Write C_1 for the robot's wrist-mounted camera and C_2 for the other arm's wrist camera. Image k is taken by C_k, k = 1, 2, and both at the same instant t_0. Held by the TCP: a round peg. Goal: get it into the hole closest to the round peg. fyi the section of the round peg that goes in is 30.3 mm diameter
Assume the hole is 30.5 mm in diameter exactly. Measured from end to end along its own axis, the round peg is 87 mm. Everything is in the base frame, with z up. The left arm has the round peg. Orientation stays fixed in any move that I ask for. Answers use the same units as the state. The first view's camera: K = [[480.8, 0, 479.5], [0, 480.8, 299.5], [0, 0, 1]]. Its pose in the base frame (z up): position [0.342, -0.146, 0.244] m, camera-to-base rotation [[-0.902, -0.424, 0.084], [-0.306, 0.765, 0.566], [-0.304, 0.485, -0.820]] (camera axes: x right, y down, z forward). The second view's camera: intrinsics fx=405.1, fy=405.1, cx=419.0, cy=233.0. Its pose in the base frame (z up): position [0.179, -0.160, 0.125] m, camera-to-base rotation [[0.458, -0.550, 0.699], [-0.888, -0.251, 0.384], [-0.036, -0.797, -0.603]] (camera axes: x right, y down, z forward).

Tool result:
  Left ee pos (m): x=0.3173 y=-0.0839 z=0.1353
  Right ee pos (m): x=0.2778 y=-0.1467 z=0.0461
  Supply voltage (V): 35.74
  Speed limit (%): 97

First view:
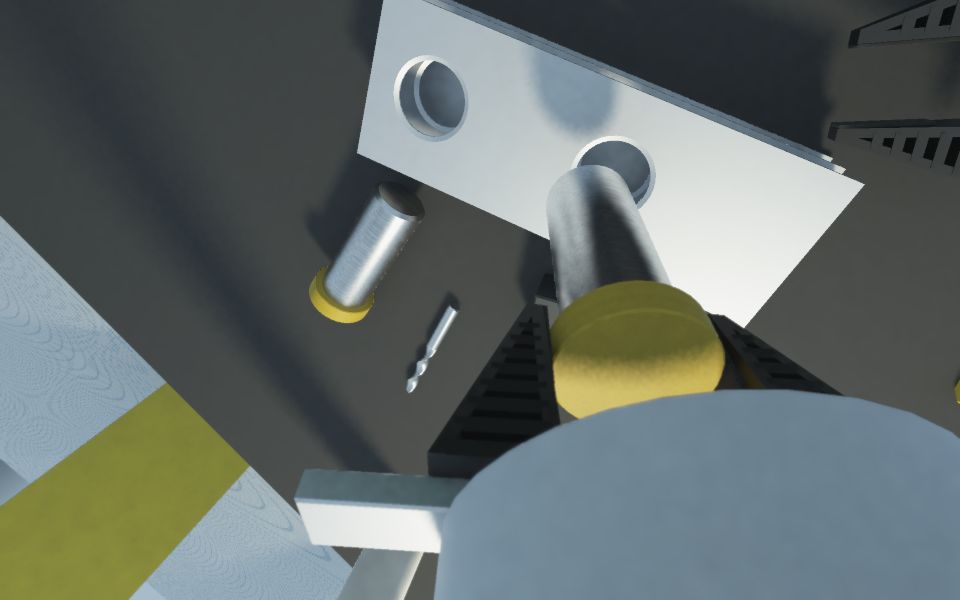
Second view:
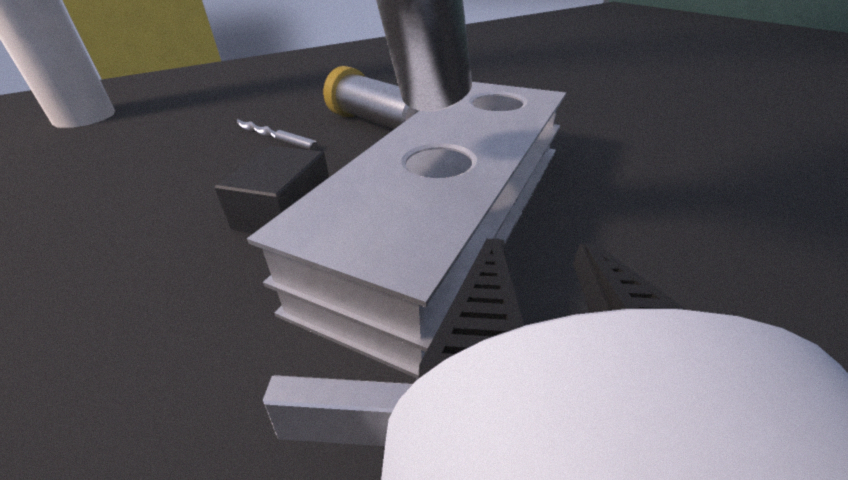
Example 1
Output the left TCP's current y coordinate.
-0.0839
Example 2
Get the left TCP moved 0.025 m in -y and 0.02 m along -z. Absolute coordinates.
x=0.3173 y=-0.1089 z=0.1153
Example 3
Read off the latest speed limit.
97%
